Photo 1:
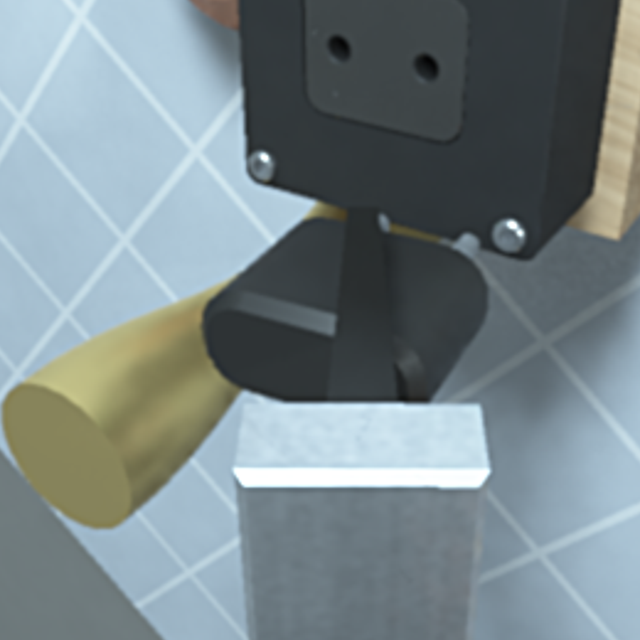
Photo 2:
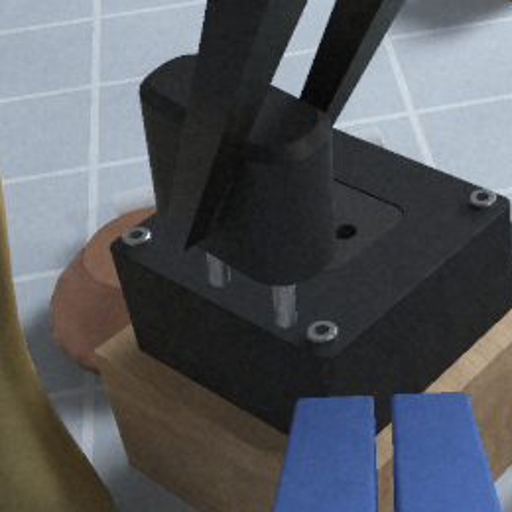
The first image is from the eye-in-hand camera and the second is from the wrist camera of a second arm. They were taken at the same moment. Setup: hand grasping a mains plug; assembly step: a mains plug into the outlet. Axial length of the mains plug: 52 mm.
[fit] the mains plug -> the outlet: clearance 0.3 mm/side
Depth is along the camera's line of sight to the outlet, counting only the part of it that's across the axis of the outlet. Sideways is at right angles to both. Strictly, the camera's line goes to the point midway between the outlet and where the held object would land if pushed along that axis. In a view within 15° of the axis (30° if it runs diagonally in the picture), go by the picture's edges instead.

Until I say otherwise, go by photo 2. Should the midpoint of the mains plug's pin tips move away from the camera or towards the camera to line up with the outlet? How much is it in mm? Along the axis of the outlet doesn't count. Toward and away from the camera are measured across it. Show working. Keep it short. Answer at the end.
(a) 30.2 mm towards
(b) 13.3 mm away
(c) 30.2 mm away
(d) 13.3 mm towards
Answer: Photo 2: leading end at x=252, y=301, outlet at x=313, y=217
Photo 1: leading end at x=424, y=233, outlet at x=381, y=58
Let g be the gap along the axis, d the offset away from photo 2's camera, and s the offset to the right in photo 2
s ≈ -16.4 mm
In photo 2 it looks -15.0 mm out along the axis: 0.81 g + 0.59 d + 0.02 s = -15.0
In photo 1 it looks 33.4 mm across the axis (down is positive): -0.96 d - 0.27 s = 33.4
Solving: g = 3.9 mm, d = -30.2 mm
Answer: c

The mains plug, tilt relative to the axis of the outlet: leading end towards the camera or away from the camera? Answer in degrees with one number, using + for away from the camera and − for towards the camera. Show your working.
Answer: Leading end at x=252, y=301
30 mm back along its center line: x=241, y=189
If it were straight, that would be at x=227, y=184
The difference has a component of 6.5 px towards the camera
At about 2.91 px/mm, that's 6.5 / 2.91 = 2.2 mm
Its rear end leans asin(2.2 / 30) = 4° that way, so its leading end points away from the camera
Answer: +4

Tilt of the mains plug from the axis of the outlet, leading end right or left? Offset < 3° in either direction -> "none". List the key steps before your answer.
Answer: Leading end at x=252, y=301
30 mm back along its center line: x=241, y=189
If it were straight, that would be at x=227, y=184
The difference has a component of 13.3 px right
At about 5.22 px/mm, that's 13.3 / 5.22 = 2.5 mm
Its rear end leans asin(2.5 / 30) = 5° that way, so its leading end points left
Answer: Left
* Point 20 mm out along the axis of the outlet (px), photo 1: x=323, y=91
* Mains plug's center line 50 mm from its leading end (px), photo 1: x=307, y=363
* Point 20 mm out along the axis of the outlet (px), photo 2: x=301, y=146
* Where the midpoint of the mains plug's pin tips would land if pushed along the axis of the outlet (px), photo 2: x=255, y=315
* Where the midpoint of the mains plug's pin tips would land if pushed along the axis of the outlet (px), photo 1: x=433, y=225
